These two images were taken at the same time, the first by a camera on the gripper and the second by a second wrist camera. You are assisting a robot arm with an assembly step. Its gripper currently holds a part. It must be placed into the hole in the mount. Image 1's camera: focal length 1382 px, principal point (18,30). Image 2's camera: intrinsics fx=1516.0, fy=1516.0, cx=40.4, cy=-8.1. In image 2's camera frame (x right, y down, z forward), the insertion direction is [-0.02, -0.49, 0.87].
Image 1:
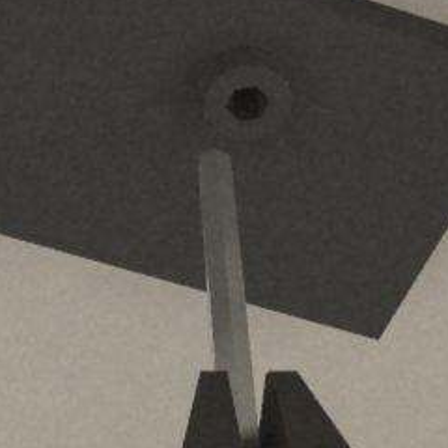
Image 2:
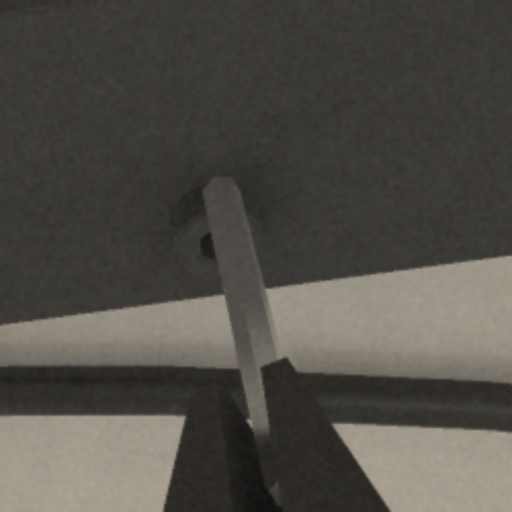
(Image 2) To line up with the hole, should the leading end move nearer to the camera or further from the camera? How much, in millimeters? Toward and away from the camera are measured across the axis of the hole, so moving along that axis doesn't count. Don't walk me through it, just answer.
further, 6.9 mm
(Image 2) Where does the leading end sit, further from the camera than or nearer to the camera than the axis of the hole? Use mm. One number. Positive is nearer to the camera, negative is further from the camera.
6.9
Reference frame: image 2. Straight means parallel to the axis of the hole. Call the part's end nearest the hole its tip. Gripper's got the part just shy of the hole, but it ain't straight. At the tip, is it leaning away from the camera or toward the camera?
Away
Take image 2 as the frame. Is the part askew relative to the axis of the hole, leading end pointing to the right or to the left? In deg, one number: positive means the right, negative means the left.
-1
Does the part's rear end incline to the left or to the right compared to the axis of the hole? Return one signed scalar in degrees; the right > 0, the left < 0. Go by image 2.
1
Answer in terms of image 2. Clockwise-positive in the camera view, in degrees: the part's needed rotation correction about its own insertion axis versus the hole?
19°
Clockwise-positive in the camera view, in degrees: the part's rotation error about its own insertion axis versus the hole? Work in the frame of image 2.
-19°
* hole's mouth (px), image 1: (247,106)
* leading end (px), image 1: (214,160)
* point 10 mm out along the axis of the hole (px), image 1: (262,164)
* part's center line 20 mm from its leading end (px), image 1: (226,307)
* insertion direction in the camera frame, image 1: [0.01, -0.49, 0.87]
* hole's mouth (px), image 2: (220,246)
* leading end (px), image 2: (221,190)
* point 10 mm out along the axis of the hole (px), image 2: (233,317)
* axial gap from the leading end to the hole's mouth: 0.3 mm
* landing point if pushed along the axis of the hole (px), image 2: (220,188)
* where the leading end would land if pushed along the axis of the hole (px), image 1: (213,158)
